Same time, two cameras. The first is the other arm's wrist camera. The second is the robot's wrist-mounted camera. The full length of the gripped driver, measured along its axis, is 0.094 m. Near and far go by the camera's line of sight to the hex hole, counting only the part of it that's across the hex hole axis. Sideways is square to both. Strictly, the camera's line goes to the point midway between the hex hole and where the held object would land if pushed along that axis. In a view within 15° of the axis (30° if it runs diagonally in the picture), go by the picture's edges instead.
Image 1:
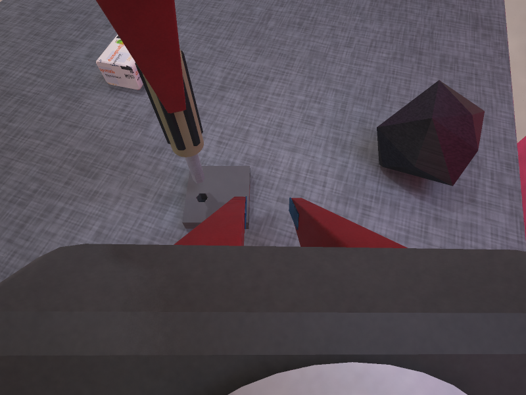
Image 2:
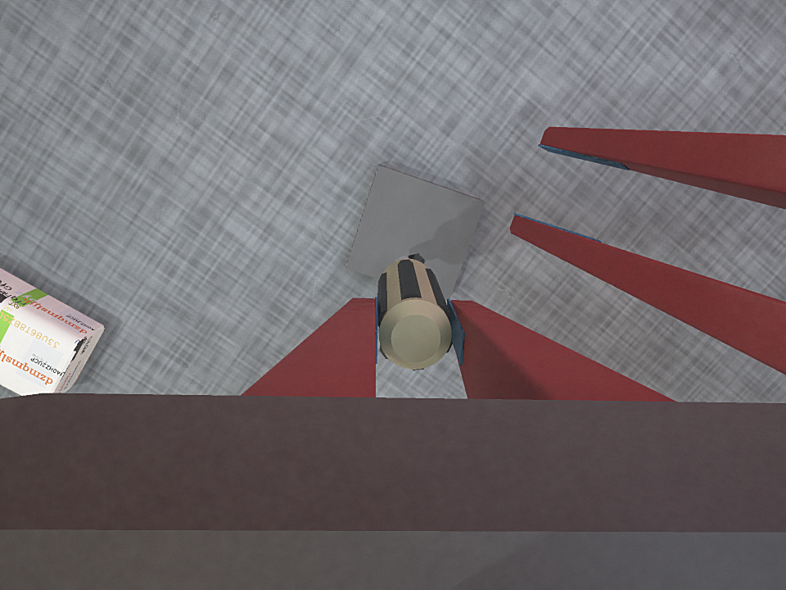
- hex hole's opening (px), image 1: (201, 197)
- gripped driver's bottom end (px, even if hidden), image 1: (199, 179)
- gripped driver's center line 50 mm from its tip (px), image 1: (181, 126)
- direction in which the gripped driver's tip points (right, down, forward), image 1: [0.00, 0.50, 0.87]
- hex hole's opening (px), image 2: (415, 262)
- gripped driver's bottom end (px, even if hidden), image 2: (403, 264)
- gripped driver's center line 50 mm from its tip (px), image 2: (408, 295)
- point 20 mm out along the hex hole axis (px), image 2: (418, 272)
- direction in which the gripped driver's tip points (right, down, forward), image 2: [-0.03, -0.24, 0.97]
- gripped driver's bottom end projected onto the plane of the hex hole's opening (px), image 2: (402, 258)
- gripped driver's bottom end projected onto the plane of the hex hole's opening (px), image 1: (203, 190)

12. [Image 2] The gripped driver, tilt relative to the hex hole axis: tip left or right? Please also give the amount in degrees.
right, 1 degree

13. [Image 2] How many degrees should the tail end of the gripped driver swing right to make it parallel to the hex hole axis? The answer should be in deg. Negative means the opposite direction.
1

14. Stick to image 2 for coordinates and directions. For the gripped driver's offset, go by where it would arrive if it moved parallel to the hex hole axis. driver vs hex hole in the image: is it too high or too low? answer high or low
high

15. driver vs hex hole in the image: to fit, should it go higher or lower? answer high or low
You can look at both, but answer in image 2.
low

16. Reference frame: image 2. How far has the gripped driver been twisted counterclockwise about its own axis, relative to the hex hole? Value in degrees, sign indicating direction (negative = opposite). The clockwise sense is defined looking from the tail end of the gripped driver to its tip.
17
